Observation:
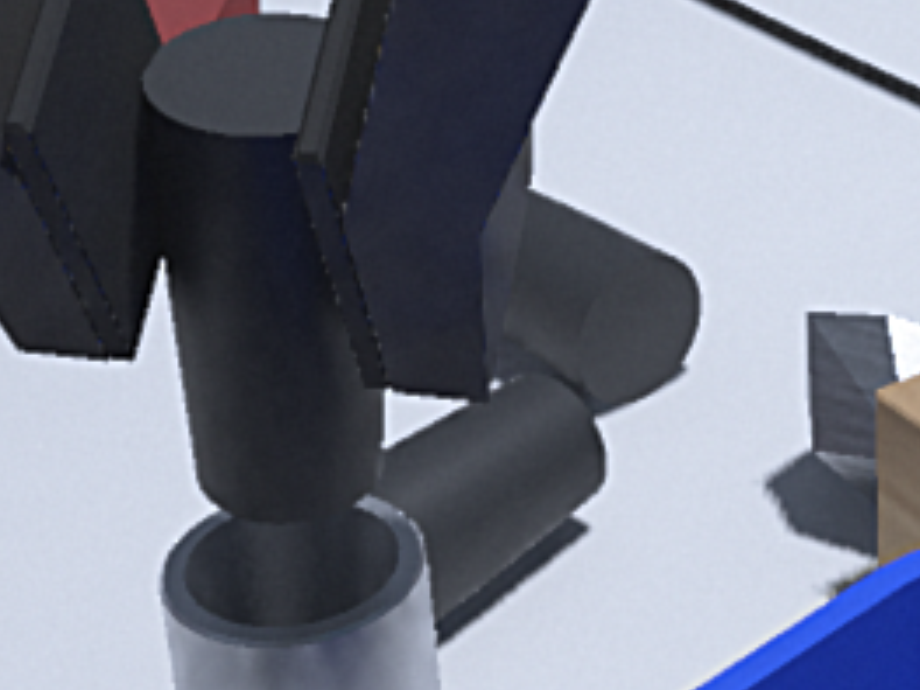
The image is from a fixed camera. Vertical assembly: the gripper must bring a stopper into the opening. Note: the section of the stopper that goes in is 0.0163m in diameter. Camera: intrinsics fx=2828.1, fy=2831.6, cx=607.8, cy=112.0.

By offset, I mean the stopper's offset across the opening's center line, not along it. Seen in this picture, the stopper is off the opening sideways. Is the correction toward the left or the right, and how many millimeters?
Toward the left, 1 mm
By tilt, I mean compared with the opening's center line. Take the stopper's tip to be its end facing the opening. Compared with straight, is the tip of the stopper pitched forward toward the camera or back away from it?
The tip is pitched back away from the camera.
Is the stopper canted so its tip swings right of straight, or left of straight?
Left
